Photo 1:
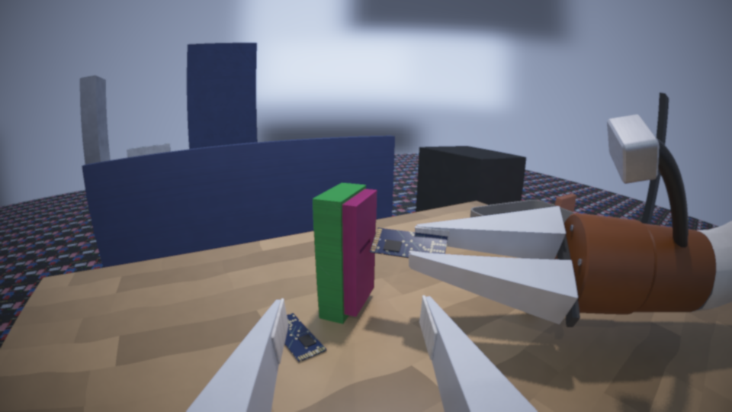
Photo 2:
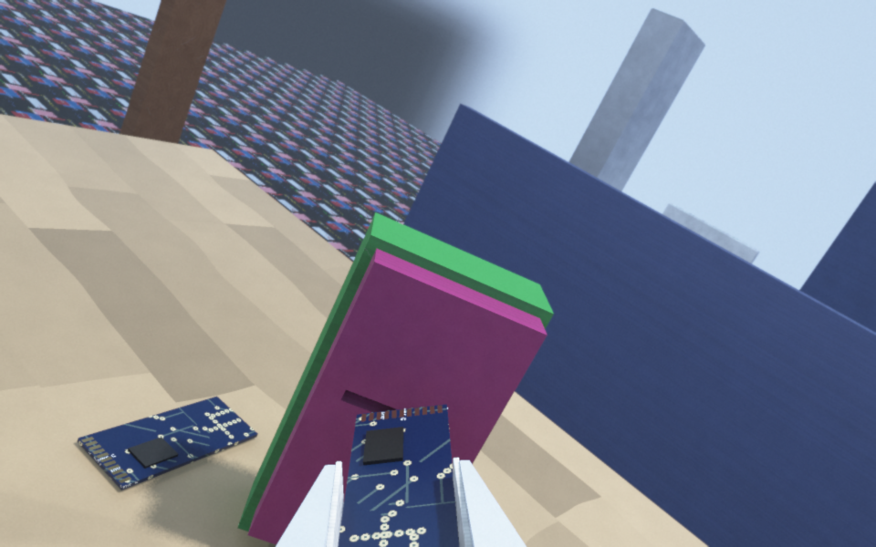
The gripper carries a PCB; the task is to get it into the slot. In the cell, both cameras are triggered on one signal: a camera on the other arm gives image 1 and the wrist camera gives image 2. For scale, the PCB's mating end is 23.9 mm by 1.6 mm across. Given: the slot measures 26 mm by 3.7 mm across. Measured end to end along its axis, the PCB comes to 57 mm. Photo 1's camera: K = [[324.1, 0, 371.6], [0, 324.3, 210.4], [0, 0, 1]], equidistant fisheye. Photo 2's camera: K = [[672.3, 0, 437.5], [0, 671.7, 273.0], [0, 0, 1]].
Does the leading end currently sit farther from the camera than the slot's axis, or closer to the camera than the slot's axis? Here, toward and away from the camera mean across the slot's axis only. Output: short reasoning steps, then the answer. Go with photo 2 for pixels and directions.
Photo 2: leading end at (402, 411), slot at (387, 411)
Photo 1: leading end at (373, 239), slot at (365, 246)
Let g be the gap along the axis, d the offset away from photo 2's camera, and s the offset to the right in photo 2
s ≈ 4.1 mm
In photo 2 it looks -0.3 mm out along the axis: 0.53 g + 0.85 d - 0.02 s = -0.3
In photo 1 it looks 6.2 mm out along the axis: 0.96 g + 0.21 d + 0.2 s = 6.2
Solving: g = 6.6 mm, d = -4.3 mm
Final answer: Closer
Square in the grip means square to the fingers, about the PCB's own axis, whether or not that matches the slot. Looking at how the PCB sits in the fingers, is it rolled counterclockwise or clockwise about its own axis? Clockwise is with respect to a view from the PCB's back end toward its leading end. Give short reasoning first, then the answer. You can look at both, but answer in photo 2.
Across its leading end, its midline runs from (357, 416) to (447, 406)
Square in the fingers, that would run from (356, 411) to (447, 410)
So it's rolled about 7° counterclockwise
Final answer: Counterclockwise
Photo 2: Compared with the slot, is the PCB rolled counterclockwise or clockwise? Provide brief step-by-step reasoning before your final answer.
Across its leading end, its midline runs from (357, 416) to (447, 406)
Matched to the slot, that would run from (360, 395) to (443, 427)
So it's rolled about 32° counterclockwise
Final answer: Counterclockwise
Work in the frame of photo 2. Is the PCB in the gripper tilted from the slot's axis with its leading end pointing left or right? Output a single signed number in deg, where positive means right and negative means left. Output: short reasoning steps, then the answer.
Leading end at (402, 411)
30 mm back along its center line: (400, 484)
If it were straight, that would be at (400, 484)
The difference has a component of 0.0 px left
At about 4.5 px/mm, that's 0.0 / 4.5 = 0.0 mm
Its back end leans asin(0.0 / 30) = 0° that way
Final answer: 0
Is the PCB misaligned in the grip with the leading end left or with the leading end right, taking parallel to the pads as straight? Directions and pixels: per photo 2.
Right
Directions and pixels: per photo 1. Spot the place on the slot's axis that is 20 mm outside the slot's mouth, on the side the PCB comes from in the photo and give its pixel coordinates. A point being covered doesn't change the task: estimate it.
(389, 249)
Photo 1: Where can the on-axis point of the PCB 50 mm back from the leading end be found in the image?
(436, 248)
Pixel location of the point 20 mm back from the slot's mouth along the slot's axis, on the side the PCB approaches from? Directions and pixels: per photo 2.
(384, 455)
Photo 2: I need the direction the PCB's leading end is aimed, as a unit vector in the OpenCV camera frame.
[-0.03, -0.35, 0.94]
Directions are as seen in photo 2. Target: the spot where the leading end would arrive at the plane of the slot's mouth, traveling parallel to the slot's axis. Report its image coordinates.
(402, 398)
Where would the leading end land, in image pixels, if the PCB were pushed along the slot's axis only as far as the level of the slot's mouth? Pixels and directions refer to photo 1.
(366, 238)
